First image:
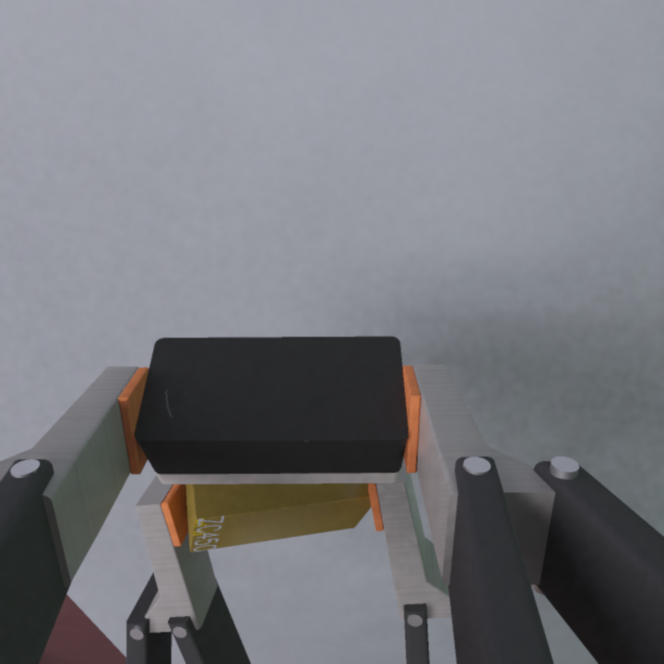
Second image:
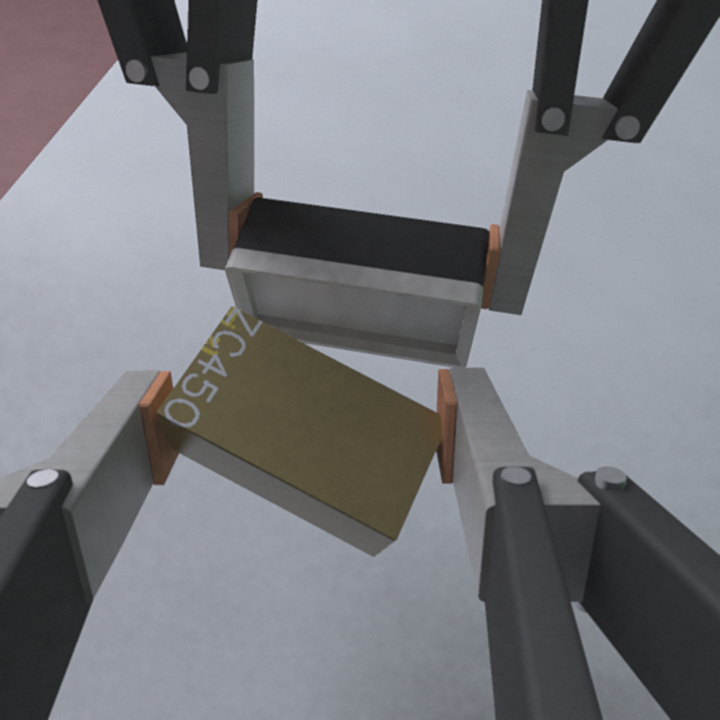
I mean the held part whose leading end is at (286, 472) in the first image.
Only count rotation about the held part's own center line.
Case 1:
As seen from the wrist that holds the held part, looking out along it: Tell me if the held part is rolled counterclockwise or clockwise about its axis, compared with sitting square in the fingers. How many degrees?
12° clockwise
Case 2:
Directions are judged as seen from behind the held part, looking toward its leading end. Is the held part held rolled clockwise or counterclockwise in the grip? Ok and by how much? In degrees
12° clockwise
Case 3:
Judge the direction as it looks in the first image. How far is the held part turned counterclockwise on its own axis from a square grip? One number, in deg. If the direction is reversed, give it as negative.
+12
